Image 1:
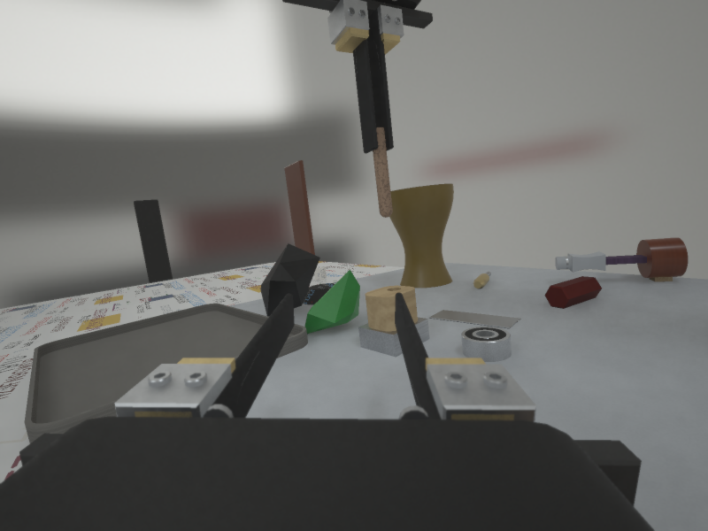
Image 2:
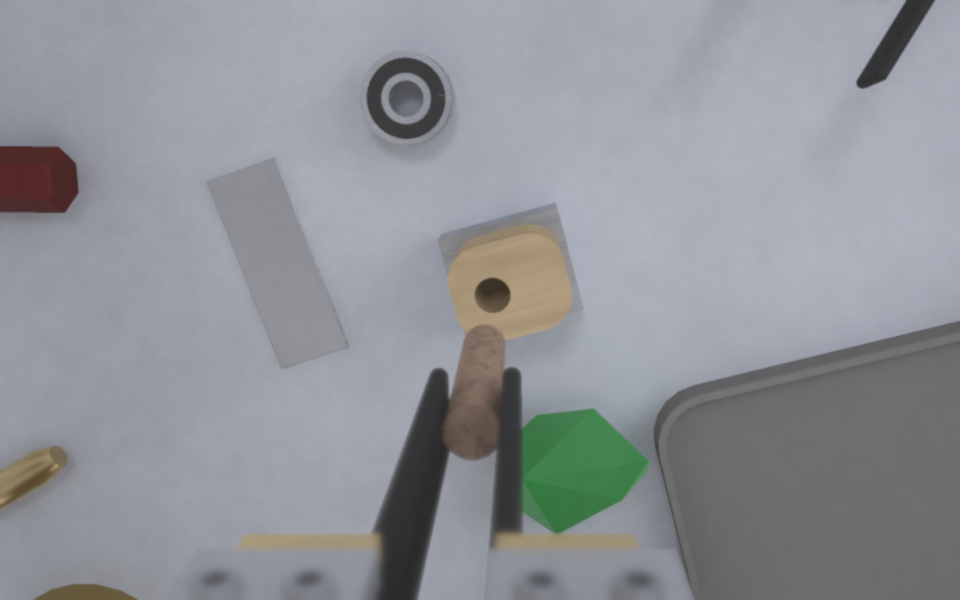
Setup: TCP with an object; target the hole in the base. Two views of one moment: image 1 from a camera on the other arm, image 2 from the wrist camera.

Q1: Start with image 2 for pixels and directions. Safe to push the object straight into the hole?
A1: Yes. It's lined up and straight, so guide it straight in.
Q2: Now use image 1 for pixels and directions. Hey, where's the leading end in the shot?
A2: [386, 217]
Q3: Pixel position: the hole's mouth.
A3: [394, 289]
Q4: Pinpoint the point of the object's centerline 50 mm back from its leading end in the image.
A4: [378, 145]
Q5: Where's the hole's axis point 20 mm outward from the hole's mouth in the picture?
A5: [391, 262]
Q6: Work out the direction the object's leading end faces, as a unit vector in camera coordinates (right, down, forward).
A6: [0.12, 0.98, 0.13]
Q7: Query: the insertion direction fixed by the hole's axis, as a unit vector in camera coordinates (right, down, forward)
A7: [0.12, 0.98, 0.13]
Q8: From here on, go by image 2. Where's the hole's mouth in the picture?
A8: [492, 295]
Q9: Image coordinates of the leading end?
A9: [485, 340]
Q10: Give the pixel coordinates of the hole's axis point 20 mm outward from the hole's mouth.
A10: [490, 310]
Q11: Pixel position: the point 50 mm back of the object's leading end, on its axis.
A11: [475, 411]
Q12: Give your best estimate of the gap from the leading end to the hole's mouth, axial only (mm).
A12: 52.7 mm
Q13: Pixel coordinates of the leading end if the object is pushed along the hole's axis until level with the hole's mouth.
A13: [492, 295]
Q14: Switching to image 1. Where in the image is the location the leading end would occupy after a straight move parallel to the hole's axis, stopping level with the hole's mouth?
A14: [393, 289]
